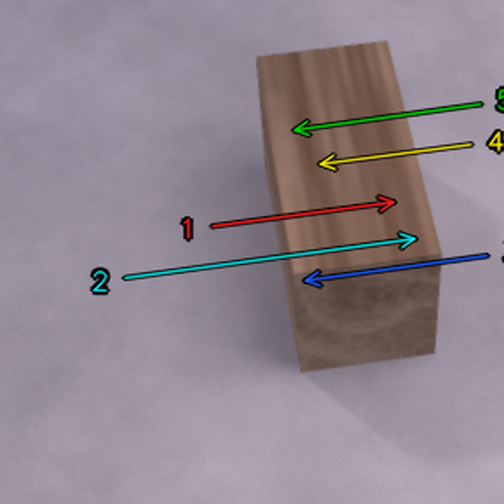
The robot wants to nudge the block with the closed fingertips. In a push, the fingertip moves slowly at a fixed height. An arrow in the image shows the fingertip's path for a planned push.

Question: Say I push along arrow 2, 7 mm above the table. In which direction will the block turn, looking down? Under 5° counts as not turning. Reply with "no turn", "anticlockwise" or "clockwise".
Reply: anticlockwise
